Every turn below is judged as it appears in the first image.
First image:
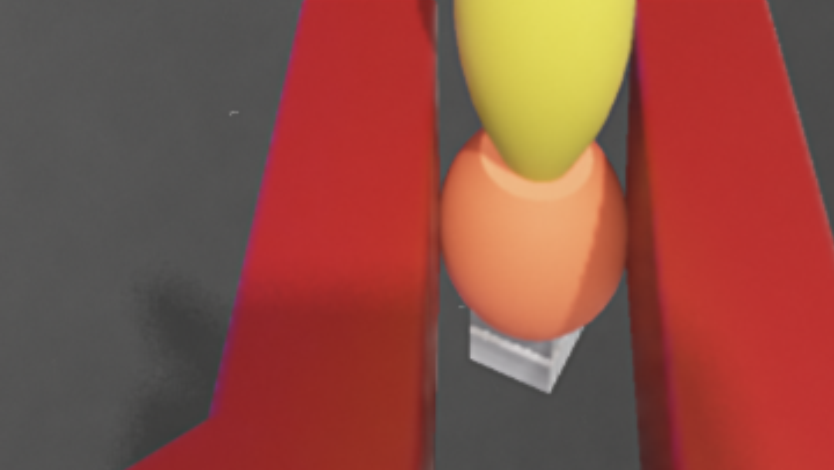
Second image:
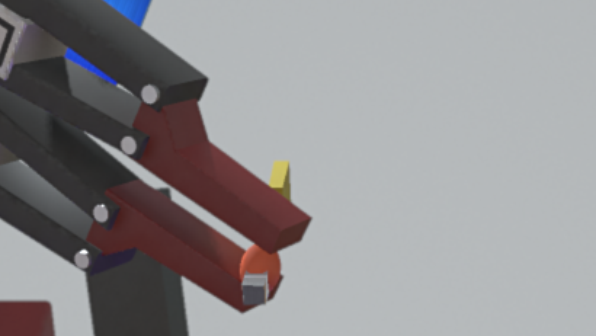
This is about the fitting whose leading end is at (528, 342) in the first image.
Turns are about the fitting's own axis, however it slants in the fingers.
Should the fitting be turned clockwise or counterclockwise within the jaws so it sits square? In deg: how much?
Counterclockwise, 26°

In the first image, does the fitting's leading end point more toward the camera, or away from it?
Away
